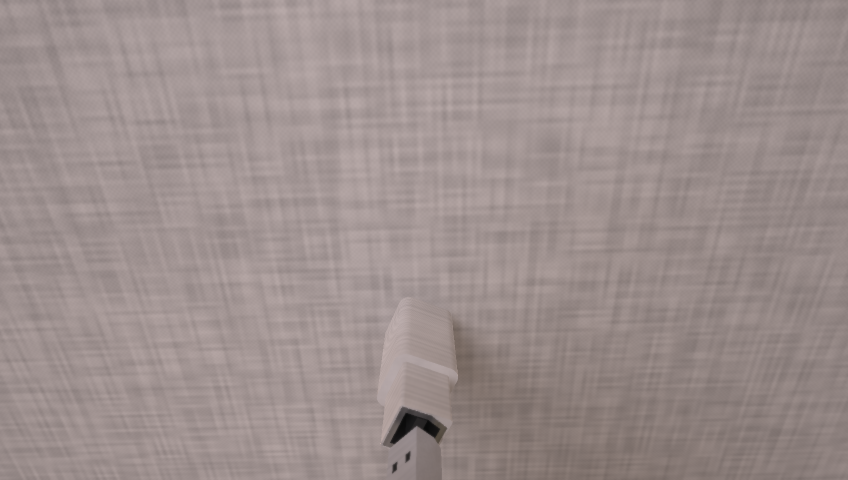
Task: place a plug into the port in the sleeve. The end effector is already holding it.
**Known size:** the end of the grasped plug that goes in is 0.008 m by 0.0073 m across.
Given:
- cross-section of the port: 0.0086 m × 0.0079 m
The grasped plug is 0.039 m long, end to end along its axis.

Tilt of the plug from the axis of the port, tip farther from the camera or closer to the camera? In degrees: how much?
0 degrees
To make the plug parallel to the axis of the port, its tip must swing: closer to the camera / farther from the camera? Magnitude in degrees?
0 degrees
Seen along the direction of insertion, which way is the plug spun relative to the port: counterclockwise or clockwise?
It's spun clockwise.
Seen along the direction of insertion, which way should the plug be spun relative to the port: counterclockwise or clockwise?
It should be spun counterclockwise.
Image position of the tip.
[417, 446]
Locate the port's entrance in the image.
[416, 433]
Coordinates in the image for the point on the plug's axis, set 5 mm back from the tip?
[416, 468]
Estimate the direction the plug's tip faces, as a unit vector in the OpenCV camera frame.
[0.00, -0.40, 0.92]
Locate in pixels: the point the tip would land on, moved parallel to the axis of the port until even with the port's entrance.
[417, 431]
